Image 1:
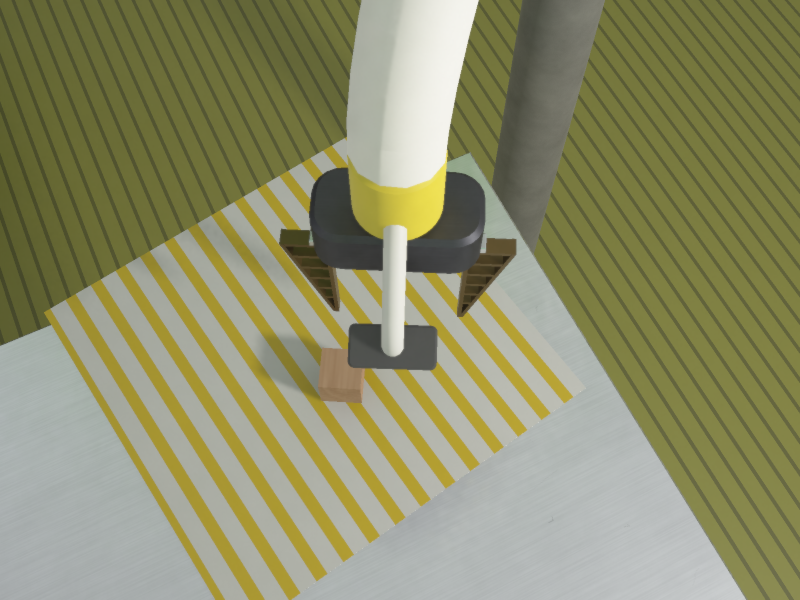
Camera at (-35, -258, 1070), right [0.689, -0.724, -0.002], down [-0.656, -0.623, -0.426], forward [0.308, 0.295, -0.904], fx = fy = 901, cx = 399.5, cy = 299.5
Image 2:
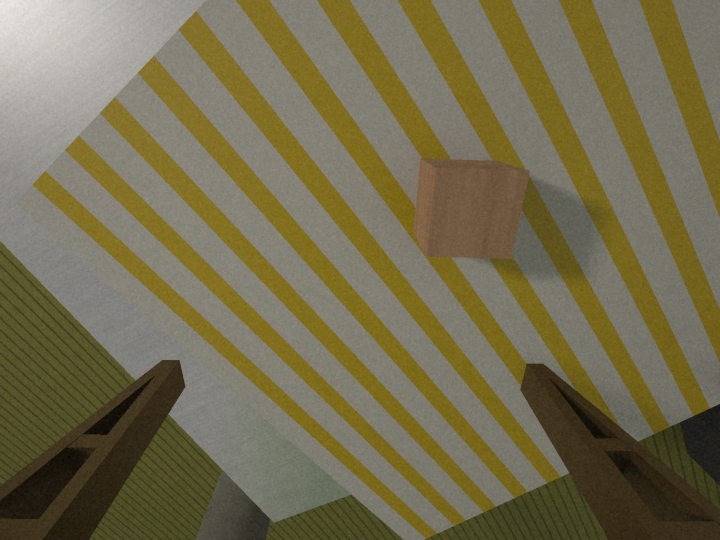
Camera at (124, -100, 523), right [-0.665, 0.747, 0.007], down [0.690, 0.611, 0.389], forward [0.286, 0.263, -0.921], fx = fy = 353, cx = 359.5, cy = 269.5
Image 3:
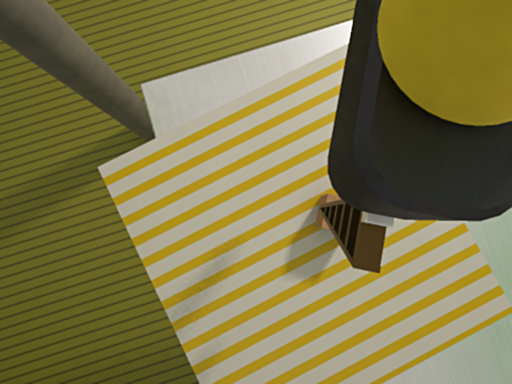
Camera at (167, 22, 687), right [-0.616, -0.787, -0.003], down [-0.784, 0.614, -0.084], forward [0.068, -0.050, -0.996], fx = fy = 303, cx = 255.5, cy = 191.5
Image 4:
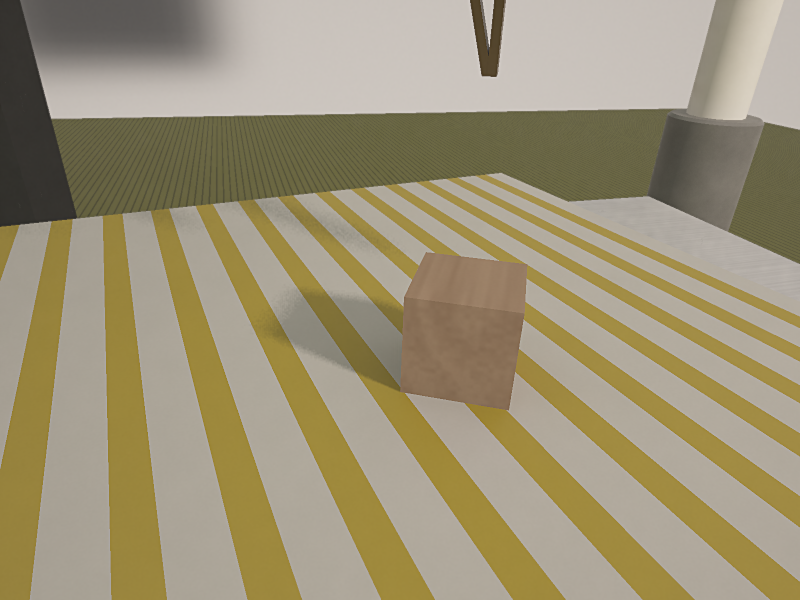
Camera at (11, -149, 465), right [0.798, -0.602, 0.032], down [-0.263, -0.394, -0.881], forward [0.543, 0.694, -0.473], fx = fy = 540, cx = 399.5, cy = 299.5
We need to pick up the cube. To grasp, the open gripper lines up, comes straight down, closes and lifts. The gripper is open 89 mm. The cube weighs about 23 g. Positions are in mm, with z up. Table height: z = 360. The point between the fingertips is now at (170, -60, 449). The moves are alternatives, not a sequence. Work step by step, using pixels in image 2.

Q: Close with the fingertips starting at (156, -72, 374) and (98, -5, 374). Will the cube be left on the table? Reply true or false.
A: Open fingertips: (355, 226) and (558, 229)
Their height above the table: 14 mm
Way in: clear.
The fingers overlap it by 19 mm from their tips.
Width at the pads: 33 mm
Once gripped, the pads press on it head-on.
Weight: about 23 g
Center of mass: (463, 205), 11 mm horizontally from the middle of where it's gripped
The pads can hold that.
Answer: false

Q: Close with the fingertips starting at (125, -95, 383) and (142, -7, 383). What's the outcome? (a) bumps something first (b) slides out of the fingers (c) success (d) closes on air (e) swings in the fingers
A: Open fingertips: (366, 132) and (484, 302)
Their height above the table: 23 mm
Way in: clear.
The fingers overlap it by 10 mm from their tips.
They meet a corner or a slope.
That's too steep for friction to hold.
Answer: b

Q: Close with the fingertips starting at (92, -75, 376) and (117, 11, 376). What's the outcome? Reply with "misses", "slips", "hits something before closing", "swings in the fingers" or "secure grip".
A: Open fingertips: (463, 100) and (547, 282)
Their height above the table: 16 mm
Way in: clear.
The fingers overlap it by 17 mm from their tips.
They meet a corner or a slope.
That's too steep for friction to hold.
Answer: slips
